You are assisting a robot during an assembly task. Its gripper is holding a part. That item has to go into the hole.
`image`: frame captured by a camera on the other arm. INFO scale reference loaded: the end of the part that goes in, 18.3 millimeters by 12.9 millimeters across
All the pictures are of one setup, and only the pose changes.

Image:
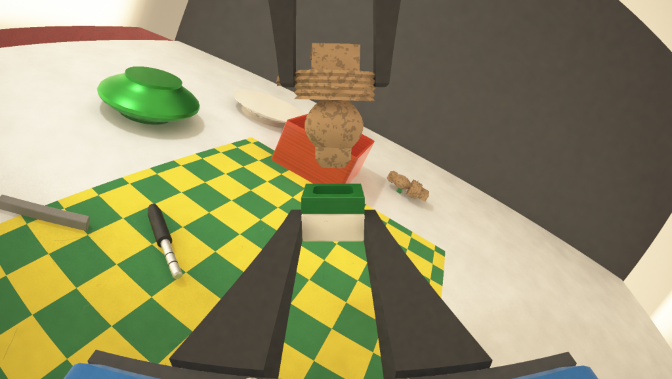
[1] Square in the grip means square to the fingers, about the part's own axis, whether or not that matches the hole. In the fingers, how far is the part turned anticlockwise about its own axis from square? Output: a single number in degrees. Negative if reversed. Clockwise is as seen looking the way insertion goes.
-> 0
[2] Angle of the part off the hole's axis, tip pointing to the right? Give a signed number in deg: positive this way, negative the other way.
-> -1
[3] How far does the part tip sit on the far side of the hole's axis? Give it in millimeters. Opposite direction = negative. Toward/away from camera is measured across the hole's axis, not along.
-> 4.9
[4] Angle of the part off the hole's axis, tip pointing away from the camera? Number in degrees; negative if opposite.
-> 0
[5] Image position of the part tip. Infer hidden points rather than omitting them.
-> (332, 166)
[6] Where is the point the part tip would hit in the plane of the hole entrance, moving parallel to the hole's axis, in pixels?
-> (333, 187)
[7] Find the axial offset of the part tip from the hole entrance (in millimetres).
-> 11.6

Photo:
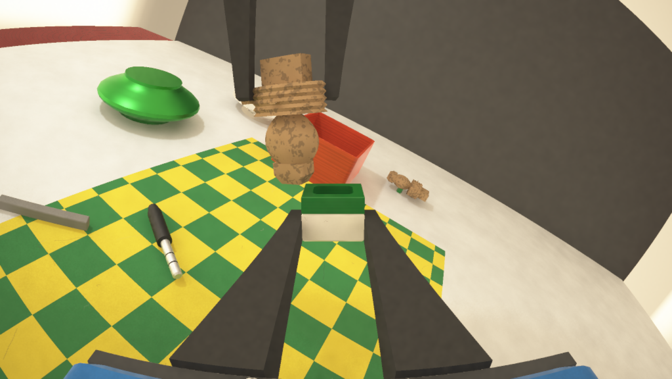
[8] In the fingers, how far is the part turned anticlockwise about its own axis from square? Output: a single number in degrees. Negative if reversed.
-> -26
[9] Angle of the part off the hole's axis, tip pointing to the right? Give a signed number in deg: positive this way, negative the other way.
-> 4
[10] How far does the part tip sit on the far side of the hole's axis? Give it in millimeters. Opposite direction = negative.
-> -1.8
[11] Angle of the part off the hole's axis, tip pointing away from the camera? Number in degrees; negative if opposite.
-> -1
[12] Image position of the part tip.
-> (294, 182)
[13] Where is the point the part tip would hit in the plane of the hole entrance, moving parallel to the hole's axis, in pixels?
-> (295, 191)
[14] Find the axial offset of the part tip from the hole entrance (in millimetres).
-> 5.0

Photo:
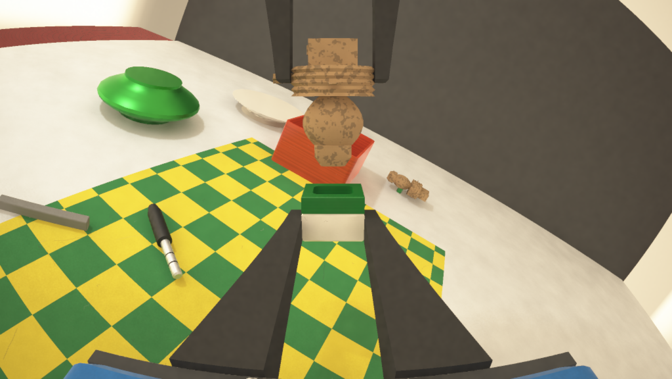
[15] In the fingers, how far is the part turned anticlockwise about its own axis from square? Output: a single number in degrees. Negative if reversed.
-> 0
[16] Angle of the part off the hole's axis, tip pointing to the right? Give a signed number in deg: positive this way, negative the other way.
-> 0
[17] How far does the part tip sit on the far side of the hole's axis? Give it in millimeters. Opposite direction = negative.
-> 0.0
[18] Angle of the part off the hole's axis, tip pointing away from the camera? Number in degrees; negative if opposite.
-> 0
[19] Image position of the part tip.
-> (333, 164)
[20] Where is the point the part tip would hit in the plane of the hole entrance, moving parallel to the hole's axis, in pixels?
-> (333, 189)
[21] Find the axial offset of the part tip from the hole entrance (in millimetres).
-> 13.5

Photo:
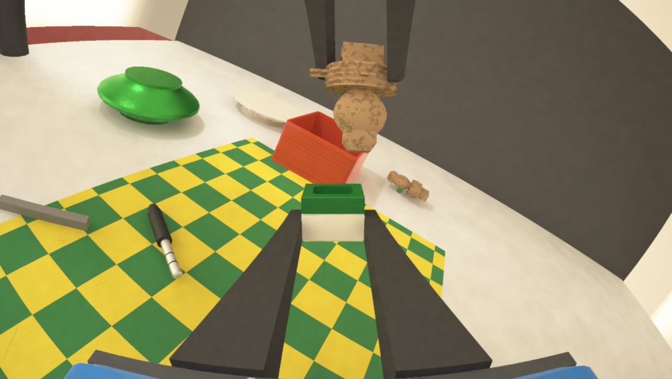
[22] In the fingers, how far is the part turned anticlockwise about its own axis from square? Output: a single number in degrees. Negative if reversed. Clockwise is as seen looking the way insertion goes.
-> 26
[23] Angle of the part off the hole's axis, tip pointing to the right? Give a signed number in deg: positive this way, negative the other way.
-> -2
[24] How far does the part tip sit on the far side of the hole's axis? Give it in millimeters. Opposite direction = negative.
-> 15.8
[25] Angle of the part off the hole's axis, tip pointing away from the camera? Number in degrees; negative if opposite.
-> -17
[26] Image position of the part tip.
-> (358, 151)
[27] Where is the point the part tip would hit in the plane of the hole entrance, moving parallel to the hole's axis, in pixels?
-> (358, 182)
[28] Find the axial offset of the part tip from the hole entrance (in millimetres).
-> 17.6

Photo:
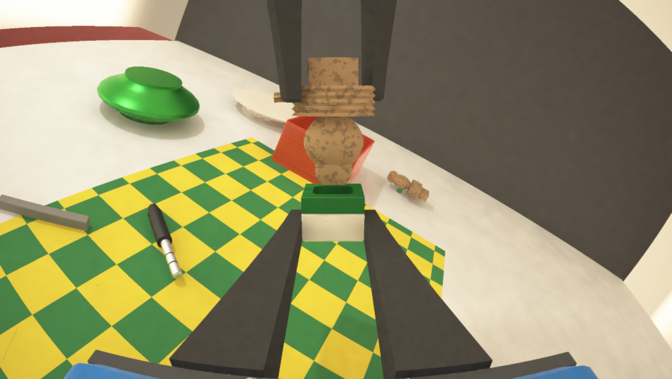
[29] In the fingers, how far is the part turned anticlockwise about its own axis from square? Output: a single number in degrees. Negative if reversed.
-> -24
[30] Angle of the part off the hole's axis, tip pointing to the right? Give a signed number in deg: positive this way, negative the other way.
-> 0
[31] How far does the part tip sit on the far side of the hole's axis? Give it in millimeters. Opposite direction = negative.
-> -0.2
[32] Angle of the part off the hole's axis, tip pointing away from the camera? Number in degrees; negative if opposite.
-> 0
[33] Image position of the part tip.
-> (333, 182)
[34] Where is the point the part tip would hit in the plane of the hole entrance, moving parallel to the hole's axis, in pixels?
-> (333, 189)
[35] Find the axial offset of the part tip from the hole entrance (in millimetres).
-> 4.0

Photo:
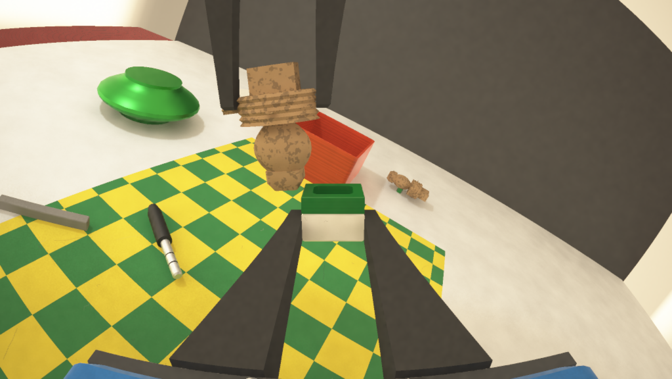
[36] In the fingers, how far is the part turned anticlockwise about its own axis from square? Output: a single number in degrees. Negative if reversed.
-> -8
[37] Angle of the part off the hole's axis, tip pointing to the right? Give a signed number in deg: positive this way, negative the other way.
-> 5
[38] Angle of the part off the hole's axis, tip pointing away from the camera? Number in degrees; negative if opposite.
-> 2
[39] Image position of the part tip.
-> (287, 187)
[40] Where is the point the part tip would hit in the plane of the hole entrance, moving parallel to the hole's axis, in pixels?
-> (287, 190)
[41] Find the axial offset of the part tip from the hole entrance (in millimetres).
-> 1.2

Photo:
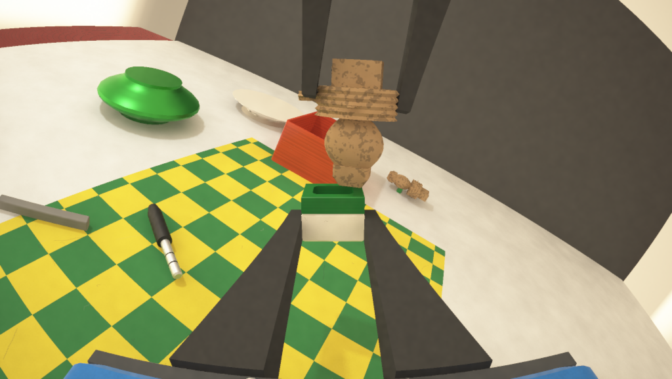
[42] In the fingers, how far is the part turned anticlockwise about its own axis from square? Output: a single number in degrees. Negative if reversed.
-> -14
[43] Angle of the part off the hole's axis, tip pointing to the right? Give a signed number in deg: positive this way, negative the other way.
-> -3
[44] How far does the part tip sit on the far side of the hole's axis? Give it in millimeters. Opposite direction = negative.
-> 0.2
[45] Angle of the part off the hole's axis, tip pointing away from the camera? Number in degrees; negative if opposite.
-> 2
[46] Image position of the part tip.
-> (351, 184)
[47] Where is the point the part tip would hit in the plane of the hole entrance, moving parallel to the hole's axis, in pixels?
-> (351, 189)
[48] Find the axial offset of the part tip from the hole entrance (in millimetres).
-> 3.0

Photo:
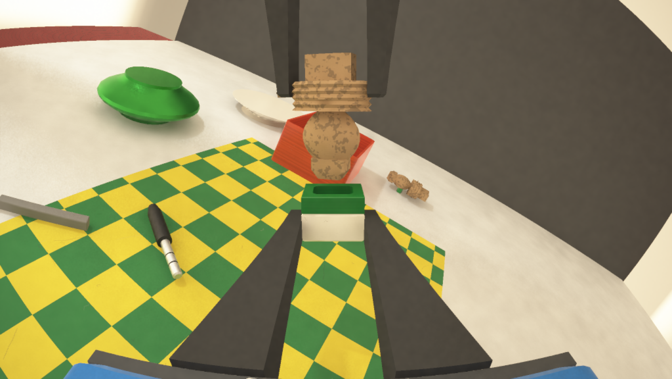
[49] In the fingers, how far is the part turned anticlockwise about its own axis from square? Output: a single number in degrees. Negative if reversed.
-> 1
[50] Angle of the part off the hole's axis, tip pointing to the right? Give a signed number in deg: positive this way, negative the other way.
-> 0
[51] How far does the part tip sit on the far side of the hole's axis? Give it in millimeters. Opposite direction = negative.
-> 1.6
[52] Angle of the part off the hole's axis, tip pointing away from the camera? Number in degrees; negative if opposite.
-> 0
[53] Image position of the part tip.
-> (331, 177)
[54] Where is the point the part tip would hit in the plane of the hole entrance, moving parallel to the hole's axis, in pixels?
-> (331, 188)
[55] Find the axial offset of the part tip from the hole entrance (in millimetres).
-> 6.2
